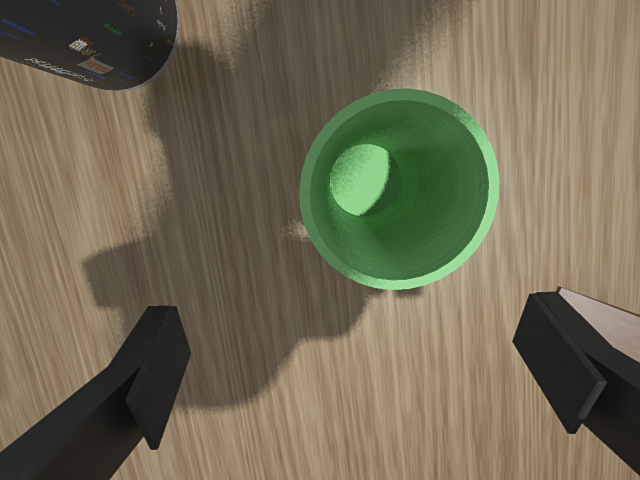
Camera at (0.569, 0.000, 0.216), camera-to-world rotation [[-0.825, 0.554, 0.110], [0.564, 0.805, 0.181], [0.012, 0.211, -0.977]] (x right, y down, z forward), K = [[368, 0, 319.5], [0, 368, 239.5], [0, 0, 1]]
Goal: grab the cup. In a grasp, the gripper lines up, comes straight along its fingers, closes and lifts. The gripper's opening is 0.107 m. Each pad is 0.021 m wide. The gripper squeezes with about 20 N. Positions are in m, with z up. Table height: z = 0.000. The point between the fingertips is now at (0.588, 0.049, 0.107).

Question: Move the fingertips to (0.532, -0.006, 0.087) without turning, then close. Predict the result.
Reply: It slips out as the fingers close.

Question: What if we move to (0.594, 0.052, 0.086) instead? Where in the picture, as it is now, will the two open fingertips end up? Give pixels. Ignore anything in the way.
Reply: (196, 319) and (479, 309)

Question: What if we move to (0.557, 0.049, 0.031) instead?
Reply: (284, 230) and (492, 223)

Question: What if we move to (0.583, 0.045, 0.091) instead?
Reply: (202, 293) and (499, 282)

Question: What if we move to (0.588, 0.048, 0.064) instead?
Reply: (216, 282) and (464, 273)
